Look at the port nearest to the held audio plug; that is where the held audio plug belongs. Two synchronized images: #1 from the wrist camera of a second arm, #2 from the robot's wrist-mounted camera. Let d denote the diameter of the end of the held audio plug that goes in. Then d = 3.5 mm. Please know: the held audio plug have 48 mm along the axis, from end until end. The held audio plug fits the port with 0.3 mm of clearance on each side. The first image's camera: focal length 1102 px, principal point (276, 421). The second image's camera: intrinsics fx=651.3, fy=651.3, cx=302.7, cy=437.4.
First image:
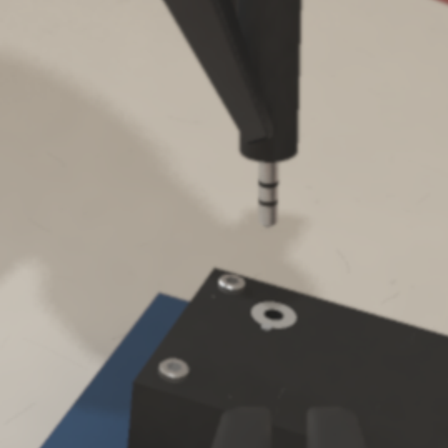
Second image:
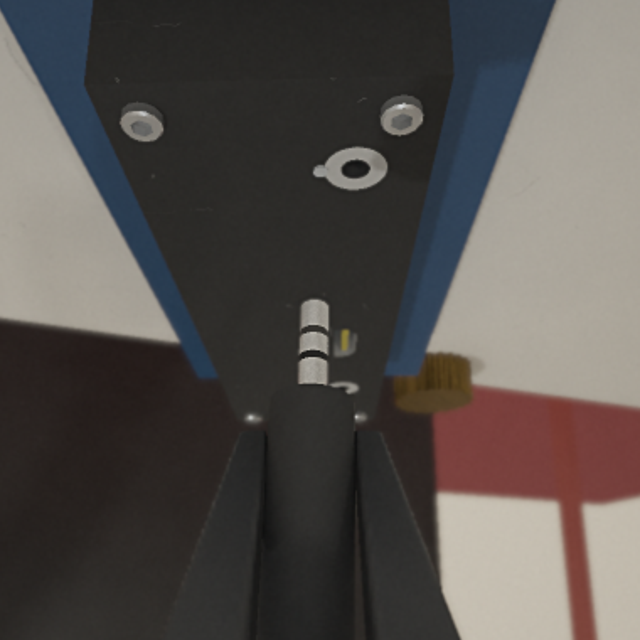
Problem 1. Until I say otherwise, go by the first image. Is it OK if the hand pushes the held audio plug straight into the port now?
Not yet. Tilt the held audio plug's back end 8° right, pivoting on its tip. Move the held audio plug 3.9 mm right and 5.0 mm away from the camera. Then slide it straight in.
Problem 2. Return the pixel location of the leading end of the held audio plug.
(268, 223)
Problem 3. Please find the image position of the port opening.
(273, 315)
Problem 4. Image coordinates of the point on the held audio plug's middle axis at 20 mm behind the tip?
(269, 116)
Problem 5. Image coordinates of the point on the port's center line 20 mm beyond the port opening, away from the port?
(290, 224)
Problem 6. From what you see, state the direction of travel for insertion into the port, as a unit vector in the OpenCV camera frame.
[-0.15, 0.77, 0.62]
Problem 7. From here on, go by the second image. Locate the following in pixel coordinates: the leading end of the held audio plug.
(314, 304)
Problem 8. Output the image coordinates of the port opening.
(355, 169)
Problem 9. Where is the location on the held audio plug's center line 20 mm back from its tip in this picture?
(310, 450)
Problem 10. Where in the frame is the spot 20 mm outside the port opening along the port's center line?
(358, 299)
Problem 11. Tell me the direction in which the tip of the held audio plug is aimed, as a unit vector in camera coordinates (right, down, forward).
[0.03, -0.92, 0.40]
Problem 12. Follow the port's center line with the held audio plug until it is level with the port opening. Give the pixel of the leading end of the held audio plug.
(314, 156)
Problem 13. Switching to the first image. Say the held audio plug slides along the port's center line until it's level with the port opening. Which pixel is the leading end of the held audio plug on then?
(251, 325)
